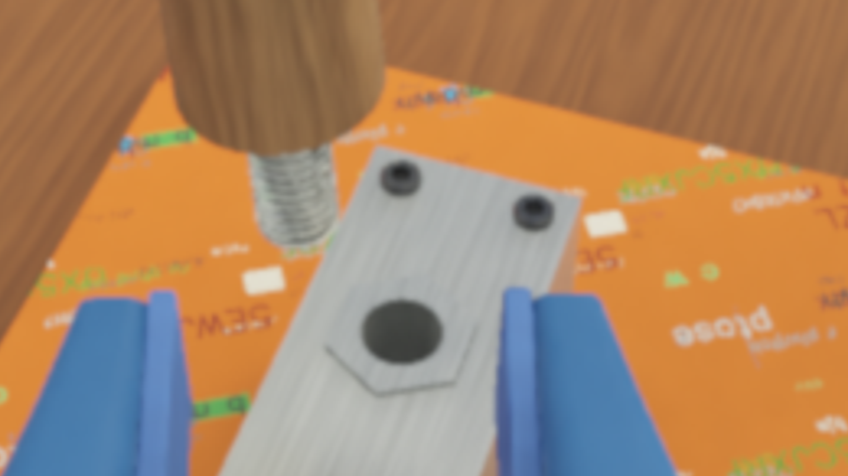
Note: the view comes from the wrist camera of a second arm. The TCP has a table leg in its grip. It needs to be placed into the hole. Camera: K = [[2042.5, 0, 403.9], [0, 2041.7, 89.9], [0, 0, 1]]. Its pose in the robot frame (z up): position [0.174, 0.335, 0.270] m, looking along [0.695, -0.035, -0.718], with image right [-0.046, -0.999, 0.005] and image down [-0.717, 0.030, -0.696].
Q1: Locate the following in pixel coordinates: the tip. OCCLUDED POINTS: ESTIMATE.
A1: (299,221)
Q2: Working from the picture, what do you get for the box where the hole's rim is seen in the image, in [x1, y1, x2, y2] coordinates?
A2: [360, 299, 443, 365]
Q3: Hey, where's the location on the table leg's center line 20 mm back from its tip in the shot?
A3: (282,98)
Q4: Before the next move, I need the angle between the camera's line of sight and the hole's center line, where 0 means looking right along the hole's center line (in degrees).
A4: 37°
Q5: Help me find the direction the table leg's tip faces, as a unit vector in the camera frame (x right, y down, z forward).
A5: [0.06, 0.73, 0.68]
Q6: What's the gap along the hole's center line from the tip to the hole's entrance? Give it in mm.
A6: 28 mm
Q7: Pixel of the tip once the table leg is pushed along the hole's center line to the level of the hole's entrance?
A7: (306,362)
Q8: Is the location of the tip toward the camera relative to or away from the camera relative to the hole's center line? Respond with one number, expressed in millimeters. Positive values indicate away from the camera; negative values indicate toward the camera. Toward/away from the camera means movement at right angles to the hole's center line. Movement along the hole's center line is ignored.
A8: -4
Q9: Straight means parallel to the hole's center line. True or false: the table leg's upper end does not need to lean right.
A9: false
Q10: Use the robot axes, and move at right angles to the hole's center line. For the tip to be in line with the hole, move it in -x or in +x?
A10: +x
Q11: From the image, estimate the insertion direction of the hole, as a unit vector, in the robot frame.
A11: [0.00, 0.00, -1.00]
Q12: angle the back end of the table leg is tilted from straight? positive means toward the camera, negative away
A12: -3°
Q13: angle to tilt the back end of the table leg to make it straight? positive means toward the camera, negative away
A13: +3°
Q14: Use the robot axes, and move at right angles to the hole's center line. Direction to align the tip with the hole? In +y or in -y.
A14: -y
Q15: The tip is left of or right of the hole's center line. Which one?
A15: left
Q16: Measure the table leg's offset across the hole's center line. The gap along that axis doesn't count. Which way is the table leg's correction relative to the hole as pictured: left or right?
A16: Right
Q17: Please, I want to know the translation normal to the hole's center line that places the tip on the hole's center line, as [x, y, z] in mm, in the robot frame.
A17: [4.3, -12.5, 0.0]
